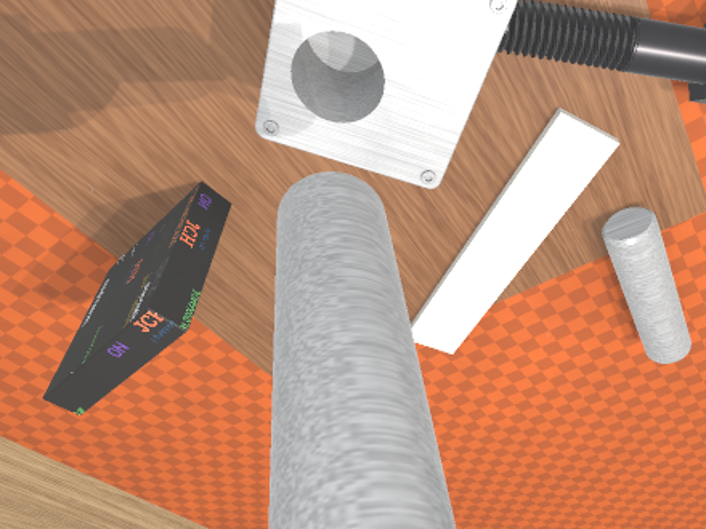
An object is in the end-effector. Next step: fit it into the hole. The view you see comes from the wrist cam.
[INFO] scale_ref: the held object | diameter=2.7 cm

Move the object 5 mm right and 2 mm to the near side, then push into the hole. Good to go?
No. That move goes the wrong way. Swing the object's rear end 7 deg left and 7 deg to the far side, pivoting on its tip. Move the object 5 mm left and 2 mm to the near side. Then slide it straight in.
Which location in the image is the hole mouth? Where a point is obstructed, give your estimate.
(338, 79)
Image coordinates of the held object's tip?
(332, 216)
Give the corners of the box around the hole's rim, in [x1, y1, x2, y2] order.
[290, 30, 384, 122]
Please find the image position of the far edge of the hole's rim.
(331, 121)
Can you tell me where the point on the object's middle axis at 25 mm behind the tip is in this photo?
(337, 274)
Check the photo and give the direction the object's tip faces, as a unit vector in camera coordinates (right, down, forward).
[-0.20, -0.66, 0.72]
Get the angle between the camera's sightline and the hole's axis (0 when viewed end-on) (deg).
25 deg
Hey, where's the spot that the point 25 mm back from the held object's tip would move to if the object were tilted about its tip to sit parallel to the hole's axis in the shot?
(322, 282)
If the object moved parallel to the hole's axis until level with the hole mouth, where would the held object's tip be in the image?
(351, 89)
